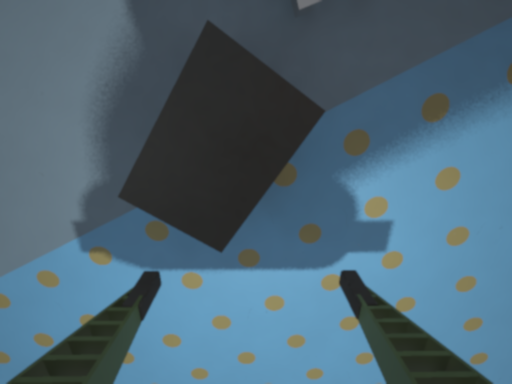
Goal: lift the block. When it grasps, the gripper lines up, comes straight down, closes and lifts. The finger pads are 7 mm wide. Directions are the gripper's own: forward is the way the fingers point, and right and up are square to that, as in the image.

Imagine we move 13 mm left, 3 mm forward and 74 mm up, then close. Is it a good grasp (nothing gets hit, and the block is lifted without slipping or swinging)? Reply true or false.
true
